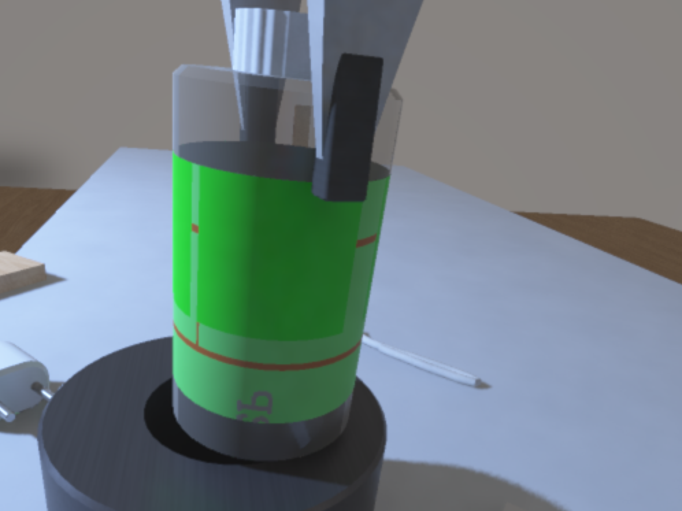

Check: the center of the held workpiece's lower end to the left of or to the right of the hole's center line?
Right

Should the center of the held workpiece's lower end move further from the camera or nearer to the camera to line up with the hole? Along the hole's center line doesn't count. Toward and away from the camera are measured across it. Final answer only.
Further

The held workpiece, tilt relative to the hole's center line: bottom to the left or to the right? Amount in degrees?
0.9° left

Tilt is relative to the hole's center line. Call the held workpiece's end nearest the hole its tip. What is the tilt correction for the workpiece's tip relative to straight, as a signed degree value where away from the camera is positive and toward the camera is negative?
-1.8°

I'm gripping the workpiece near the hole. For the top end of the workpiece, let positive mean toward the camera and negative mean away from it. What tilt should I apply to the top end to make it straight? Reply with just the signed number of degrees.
-1.8

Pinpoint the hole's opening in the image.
(235, 407)

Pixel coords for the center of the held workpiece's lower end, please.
(262, 407)

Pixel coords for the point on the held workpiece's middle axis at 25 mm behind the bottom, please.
(268, 335)

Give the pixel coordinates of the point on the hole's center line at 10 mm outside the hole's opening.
(236, 379)

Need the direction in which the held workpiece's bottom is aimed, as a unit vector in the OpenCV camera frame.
[-0.11, 0.90, 0.43]

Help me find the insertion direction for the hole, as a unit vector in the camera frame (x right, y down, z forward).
[-0.09, 0.91, 0.41]

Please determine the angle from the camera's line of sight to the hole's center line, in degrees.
56.5

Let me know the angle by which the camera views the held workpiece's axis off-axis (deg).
54.9

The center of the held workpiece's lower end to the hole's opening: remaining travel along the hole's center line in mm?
1.9 mm

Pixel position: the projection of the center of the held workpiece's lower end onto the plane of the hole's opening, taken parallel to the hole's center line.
(261, 412)

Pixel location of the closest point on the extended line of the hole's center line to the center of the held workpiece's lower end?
(235, 401)

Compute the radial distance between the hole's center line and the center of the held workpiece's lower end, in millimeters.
8.5
